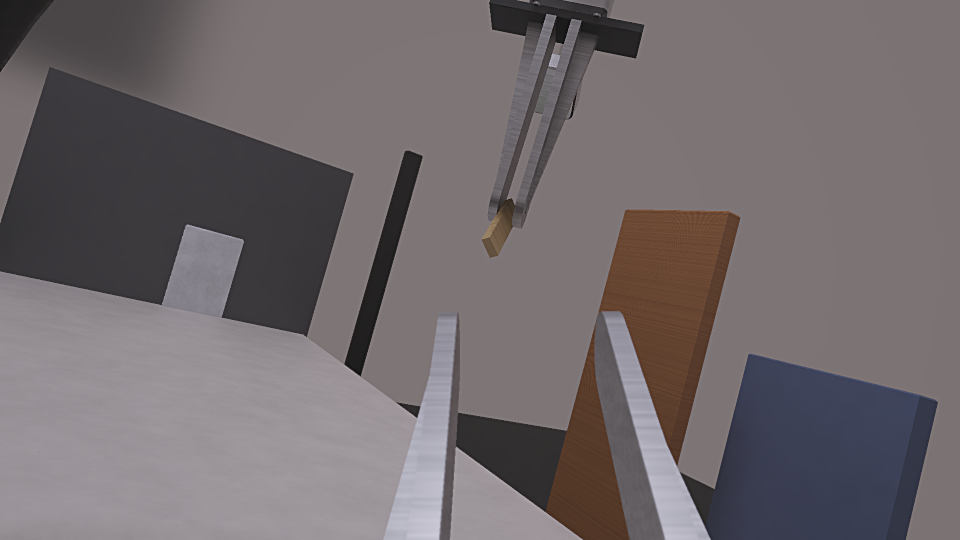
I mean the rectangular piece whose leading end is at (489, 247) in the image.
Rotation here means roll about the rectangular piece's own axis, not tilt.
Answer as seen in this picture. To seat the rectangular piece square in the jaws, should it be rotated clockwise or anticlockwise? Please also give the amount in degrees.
Clockwise, 32 deg
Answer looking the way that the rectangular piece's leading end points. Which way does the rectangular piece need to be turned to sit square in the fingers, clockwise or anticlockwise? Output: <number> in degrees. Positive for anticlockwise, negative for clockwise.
+32
